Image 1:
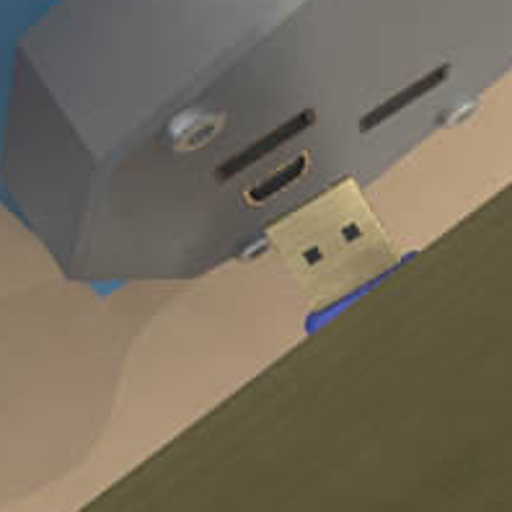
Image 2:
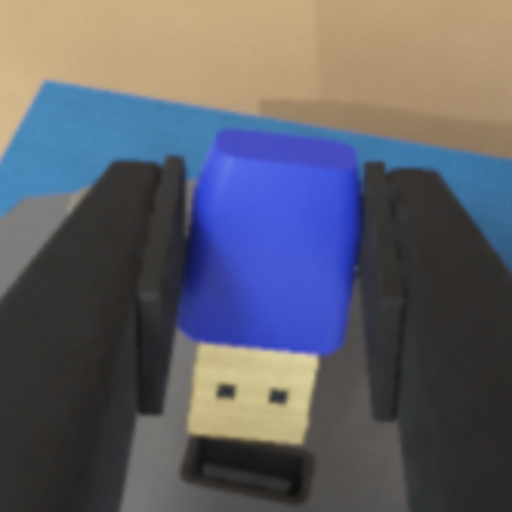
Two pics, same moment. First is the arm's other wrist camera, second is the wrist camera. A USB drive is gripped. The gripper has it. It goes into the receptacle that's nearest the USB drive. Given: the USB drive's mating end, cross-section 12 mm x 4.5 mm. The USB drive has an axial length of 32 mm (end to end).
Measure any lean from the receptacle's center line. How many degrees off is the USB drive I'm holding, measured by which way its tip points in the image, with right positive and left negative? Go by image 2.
-5°

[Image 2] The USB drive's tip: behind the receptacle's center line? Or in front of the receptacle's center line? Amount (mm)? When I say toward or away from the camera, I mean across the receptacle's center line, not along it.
1 mm in front

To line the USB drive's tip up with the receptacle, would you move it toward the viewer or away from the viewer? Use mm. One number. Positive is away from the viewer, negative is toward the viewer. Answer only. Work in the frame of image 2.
1

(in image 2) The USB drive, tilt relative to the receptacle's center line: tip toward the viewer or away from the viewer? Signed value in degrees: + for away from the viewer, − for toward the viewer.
-19

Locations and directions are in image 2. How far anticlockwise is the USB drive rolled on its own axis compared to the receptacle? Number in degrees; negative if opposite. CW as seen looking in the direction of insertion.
10

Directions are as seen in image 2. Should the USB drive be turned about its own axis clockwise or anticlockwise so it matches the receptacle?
Clockwise

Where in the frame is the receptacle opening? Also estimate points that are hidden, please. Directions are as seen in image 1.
(265, 145)

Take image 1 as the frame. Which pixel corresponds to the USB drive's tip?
(307, 200)

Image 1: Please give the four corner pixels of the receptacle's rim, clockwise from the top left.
(218, 167), (306, 110), (310, 123), (224, 179)

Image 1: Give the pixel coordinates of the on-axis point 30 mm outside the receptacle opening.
(406, 349)

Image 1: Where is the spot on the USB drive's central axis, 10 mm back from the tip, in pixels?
(351, 271)

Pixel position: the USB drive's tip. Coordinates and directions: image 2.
(245, 426)

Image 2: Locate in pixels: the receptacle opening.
(248, 466)

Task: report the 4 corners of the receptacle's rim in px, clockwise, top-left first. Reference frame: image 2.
(198, 436), (308, 458), (299, 498), (187, 475)

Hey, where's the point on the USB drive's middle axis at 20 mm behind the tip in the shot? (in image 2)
(270, 257)

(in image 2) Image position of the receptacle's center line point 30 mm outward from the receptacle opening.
(257, 287)

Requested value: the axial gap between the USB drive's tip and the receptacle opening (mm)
9

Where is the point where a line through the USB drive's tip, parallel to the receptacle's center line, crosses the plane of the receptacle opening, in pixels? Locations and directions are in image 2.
(243, 473)

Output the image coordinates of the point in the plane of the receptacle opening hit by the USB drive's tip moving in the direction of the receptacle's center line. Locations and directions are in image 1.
(266, 141)
